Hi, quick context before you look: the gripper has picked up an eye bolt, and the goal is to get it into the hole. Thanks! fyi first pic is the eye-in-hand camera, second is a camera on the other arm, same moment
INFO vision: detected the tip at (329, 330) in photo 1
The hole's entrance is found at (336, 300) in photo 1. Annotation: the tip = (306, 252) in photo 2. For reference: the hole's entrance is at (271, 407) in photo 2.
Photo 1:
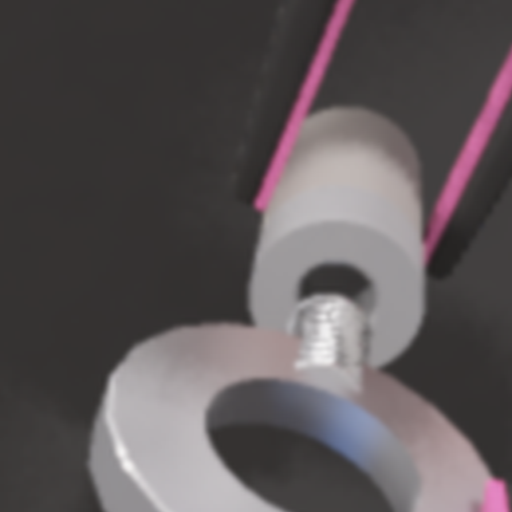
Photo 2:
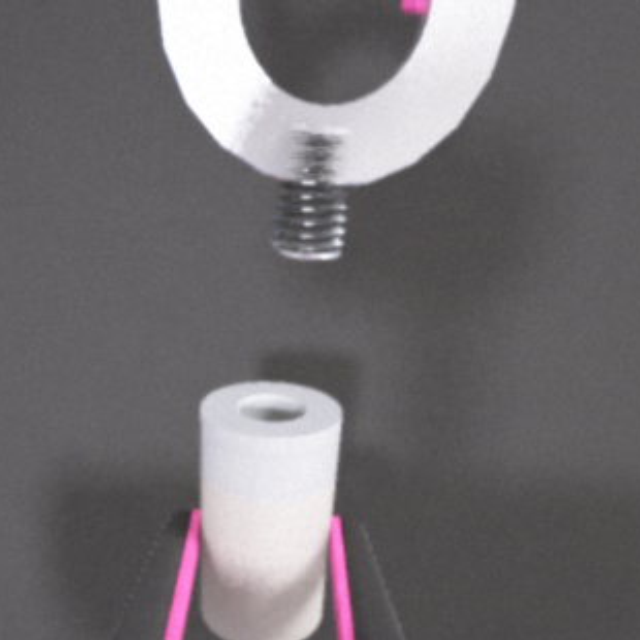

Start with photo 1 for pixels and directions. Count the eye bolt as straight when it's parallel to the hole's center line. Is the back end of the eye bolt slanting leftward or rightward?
It slants leftward.
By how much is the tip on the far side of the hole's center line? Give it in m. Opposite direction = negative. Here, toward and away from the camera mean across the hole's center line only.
-0.0106
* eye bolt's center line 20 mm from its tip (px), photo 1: (313, 422)
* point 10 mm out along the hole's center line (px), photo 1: (333, 336)
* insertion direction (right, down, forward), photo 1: [0.02, -0.55, 0.83]
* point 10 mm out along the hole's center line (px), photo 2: (274, 351)
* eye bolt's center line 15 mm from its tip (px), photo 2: (318, 132)
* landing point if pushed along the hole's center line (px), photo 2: (293, 432)
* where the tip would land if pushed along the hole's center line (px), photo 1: (338, 230)
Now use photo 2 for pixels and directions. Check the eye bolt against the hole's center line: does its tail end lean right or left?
right
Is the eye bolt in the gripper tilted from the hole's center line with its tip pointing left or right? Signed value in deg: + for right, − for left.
-2
